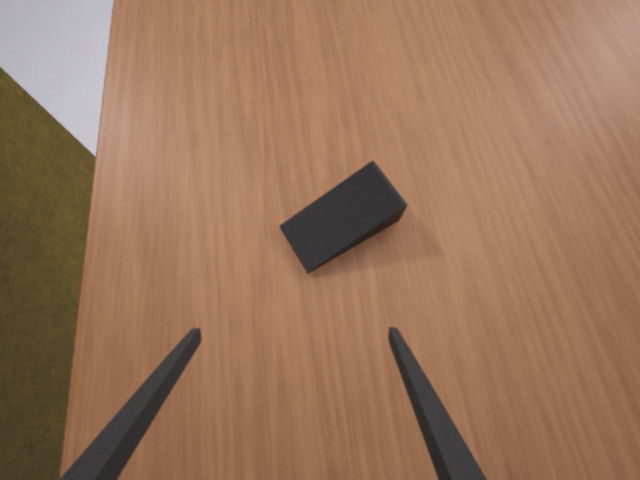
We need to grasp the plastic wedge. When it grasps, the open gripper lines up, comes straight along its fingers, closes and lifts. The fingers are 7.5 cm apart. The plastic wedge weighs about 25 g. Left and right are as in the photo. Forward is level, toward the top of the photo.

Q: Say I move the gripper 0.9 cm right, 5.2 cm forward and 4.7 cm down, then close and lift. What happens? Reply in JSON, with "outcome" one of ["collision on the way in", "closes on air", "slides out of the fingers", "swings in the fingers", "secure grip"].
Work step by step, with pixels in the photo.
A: Open fingertips: [252, 249] and [382, 248]
Their height above the table: 0.5 cm
Way in: clear.
The fingers overlap it by 0.6 cm from their tips.
They meet a corner or a slope.
That's too steep for friction to hold.
Answer: {"outcome": "slides out of the fingers"}

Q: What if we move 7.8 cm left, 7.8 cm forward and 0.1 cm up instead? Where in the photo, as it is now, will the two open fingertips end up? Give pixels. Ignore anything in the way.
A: [57, 164] and [215, 163]

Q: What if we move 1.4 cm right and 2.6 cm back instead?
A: [228, 407] and [430, 406]

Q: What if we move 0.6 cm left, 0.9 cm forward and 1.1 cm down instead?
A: [197, 314] and [368, 313]
